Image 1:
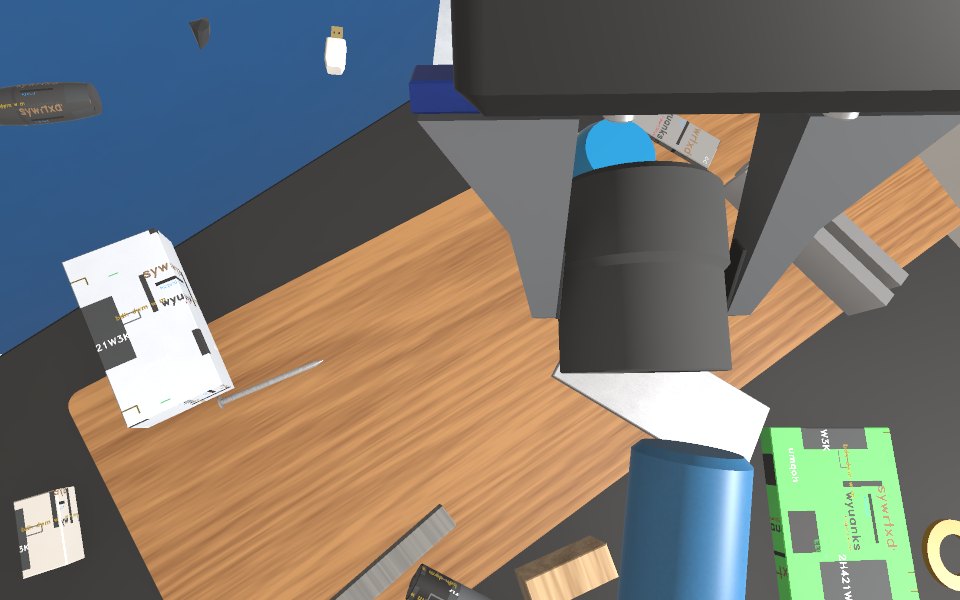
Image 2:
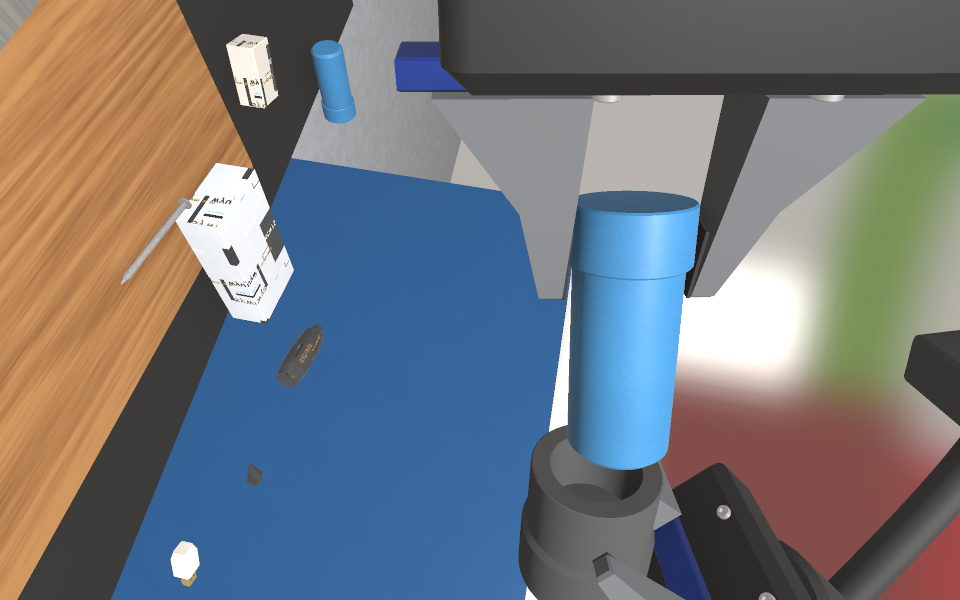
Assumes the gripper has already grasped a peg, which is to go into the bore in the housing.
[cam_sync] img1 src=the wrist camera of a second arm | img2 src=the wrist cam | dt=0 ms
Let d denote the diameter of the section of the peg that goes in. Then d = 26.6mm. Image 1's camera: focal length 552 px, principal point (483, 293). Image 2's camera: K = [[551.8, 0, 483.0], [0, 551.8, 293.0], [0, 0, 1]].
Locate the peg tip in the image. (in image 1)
(690, 448)
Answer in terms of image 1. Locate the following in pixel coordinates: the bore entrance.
(642, 372)
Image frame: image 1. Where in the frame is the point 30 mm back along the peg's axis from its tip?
(679, 583)
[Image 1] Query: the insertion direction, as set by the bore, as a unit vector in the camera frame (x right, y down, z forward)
[-0.01, -0.99, 0.16]
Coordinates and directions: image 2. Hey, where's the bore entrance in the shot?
(596, 465)
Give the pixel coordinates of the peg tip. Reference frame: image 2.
(616, 443)
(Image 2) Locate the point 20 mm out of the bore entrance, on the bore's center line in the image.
(604, 413)
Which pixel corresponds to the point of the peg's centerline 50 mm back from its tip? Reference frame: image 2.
(627, 267)
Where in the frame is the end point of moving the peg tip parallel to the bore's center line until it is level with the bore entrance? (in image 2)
(608, 490)
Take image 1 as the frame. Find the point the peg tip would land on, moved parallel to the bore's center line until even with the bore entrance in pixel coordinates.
(685, 371)
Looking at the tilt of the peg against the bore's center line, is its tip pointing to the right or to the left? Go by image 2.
right
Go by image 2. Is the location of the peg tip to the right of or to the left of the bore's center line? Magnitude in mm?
right, 4.5 mm
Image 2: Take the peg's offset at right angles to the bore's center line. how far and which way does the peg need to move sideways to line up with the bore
4.5 mm left
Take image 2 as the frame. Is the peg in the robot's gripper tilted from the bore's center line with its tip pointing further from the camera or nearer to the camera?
nearer
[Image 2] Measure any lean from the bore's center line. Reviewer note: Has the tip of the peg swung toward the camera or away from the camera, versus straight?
The tip has swung 7° toward the camera.
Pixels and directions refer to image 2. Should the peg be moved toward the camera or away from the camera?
away from the camera
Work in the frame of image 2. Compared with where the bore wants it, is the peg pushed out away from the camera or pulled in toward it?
Pulled in
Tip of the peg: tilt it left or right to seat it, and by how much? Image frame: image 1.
Left by 8°
